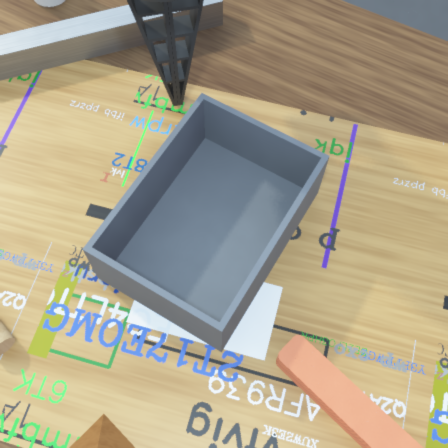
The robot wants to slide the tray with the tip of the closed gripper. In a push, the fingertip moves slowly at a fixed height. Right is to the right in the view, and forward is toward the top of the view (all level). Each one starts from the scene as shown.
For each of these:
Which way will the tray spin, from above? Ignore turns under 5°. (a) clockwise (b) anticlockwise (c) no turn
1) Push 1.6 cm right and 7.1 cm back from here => a
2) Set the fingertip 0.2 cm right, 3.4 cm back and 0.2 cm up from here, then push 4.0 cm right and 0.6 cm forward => a
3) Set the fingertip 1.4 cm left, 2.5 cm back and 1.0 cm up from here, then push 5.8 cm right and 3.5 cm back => a
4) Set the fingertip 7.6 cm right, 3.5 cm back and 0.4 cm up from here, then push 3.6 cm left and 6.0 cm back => c
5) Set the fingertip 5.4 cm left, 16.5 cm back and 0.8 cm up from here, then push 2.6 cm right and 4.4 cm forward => a
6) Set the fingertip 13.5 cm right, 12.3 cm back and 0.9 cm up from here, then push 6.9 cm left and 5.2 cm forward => b
